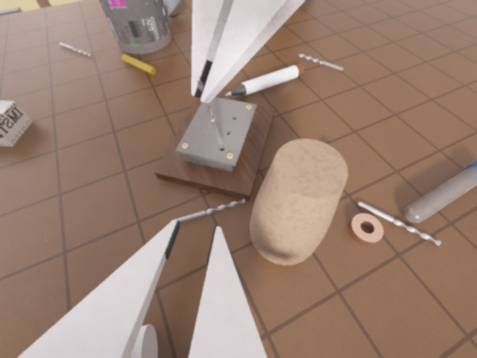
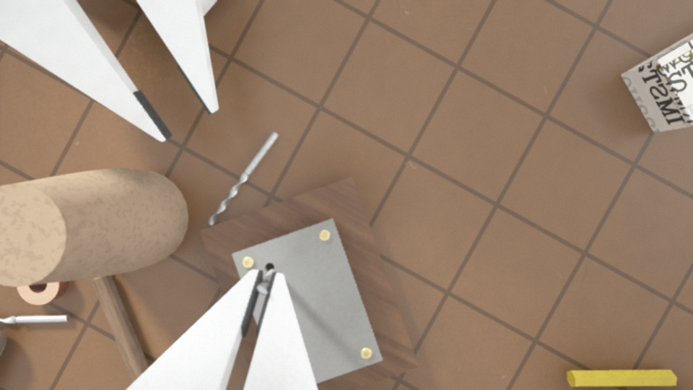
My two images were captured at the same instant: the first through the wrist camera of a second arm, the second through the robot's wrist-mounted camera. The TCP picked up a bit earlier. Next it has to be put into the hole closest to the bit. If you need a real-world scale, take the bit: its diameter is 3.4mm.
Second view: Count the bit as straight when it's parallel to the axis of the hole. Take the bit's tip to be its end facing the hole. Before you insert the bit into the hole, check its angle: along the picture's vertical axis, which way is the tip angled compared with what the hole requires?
Down
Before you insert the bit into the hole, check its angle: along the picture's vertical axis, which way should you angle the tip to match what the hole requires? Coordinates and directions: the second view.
Up
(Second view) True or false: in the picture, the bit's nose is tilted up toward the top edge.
False
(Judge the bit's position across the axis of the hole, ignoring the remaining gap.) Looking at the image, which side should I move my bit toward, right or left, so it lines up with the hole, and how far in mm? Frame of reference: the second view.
Left, 1.9 mm
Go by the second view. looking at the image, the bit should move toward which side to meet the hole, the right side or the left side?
the left side
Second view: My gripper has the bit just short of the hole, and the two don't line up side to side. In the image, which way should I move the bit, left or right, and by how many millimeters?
Left, 1.9 mm
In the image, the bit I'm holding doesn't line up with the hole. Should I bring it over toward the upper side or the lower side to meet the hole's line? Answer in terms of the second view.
upper
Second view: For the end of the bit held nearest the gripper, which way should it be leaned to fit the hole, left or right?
left
